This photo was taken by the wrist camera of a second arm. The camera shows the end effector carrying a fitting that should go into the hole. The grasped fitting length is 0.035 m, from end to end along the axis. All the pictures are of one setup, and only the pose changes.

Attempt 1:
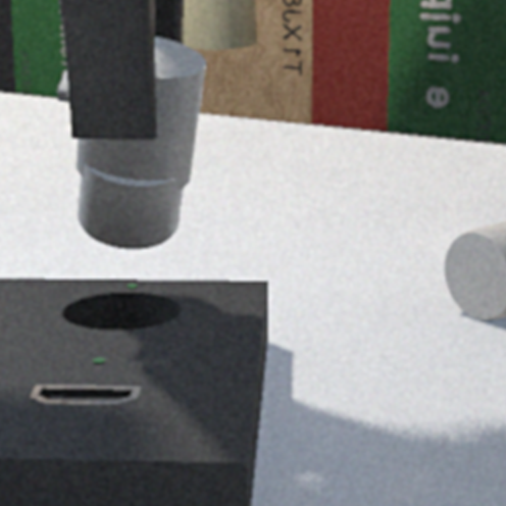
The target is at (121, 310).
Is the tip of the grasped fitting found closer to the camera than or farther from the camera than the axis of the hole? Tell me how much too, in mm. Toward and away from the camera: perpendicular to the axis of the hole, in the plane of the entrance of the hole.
farther, 9 mm

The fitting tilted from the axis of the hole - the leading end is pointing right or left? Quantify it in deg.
left, 6°

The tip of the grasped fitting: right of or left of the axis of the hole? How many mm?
right, 2 mm
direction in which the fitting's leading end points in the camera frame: [-0.13, 0.83, 0.54]

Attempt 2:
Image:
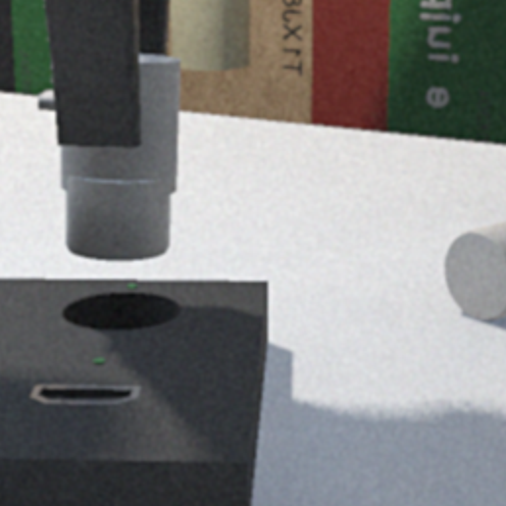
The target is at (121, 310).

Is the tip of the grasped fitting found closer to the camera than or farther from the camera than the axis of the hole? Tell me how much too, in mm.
farther, 2 mm

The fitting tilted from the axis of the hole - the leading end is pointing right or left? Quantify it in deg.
left, 3°

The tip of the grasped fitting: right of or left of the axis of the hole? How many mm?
0 mm
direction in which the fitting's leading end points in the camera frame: [-0.04, 0.98, 0.21]

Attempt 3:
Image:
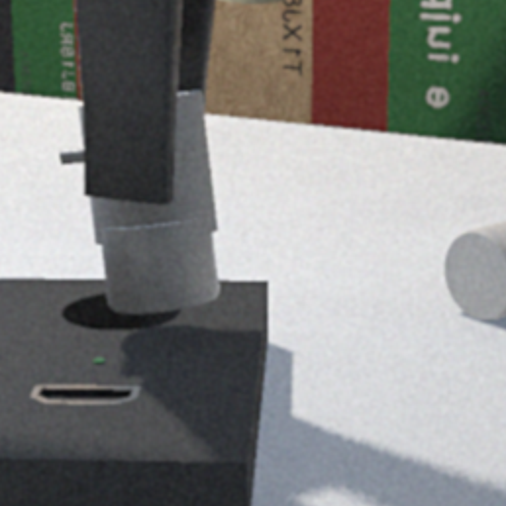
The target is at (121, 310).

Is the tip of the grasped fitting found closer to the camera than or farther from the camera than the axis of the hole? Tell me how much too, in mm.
closer, 15 mm

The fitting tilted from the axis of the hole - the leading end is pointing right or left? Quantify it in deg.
right, 6°

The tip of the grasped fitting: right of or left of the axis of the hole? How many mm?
right, 8 mm
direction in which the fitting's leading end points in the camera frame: [0.11, 0.99, 0.12]

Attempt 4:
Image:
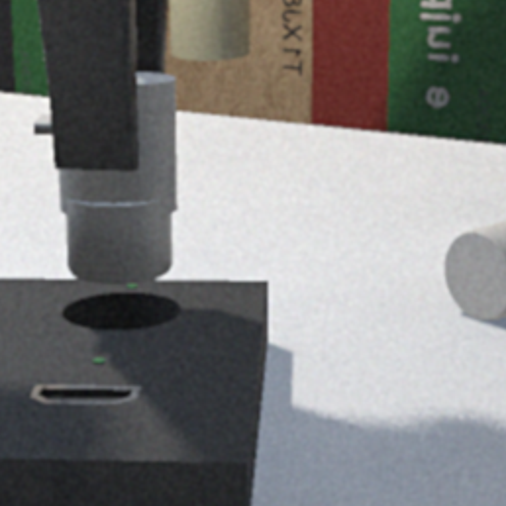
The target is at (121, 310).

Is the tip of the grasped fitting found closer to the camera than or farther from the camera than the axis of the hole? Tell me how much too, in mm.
0 mm

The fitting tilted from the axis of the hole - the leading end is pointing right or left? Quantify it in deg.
0°

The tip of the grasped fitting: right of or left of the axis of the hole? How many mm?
0 mm
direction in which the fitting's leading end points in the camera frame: [0.00, 0.97, 0.24]

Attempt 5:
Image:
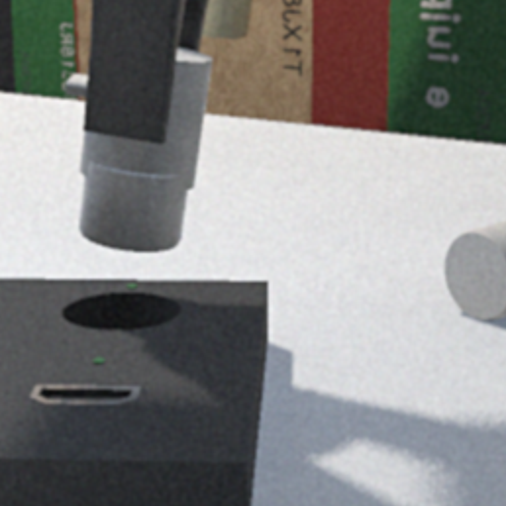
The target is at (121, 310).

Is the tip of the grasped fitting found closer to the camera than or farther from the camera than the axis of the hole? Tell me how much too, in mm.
farther, 5 mm

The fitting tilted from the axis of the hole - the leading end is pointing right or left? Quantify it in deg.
left, 8°

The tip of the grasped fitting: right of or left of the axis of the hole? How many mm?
right, 2 mm
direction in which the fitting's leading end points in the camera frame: [-0.14, 0.96, 0.26]

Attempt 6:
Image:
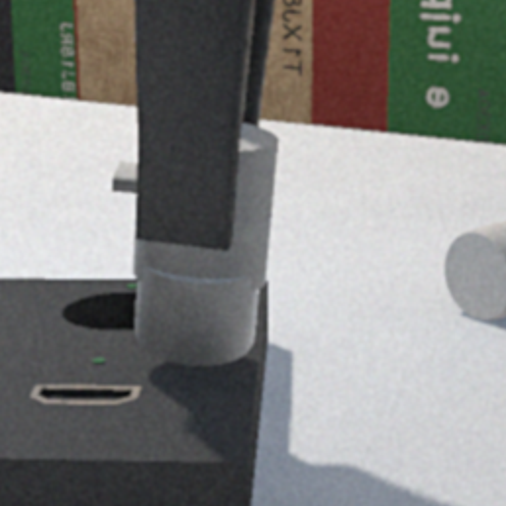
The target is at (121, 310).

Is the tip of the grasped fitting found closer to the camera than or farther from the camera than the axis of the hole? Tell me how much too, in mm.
closer, 30 mm

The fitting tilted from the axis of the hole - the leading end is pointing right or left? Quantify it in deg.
left, 4°

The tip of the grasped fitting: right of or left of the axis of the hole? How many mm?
right, 12 mm
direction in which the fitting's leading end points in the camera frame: [-0.08, 0.93, 0.35]

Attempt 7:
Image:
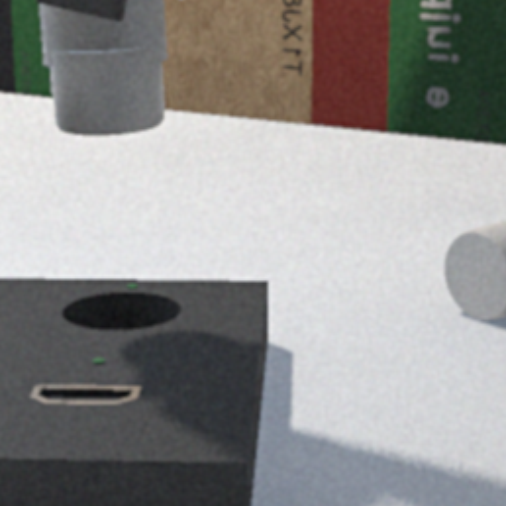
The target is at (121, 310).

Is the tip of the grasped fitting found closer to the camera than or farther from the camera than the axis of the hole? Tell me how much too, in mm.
closer, 2 mm

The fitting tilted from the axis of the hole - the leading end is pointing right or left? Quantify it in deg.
right, 2°

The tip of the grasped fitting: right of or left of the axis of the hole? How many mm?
left, 1 mm
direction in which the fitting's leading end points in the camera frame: [0.04, 0.96, 0.26]

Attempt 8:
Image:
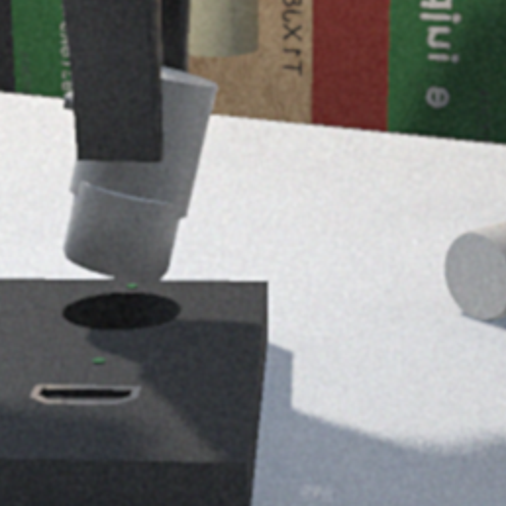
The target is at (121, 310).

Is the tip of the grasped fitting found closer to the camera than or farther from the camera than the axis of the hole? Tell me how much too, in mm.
closer, 6 mm

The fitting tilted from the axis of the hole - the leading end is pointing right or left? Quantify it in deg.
left, 13°

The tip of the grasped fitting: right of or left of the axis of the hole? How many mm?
left, 1 mm
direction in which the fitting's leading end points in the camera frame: [-0.23, 0.95, 0.20]
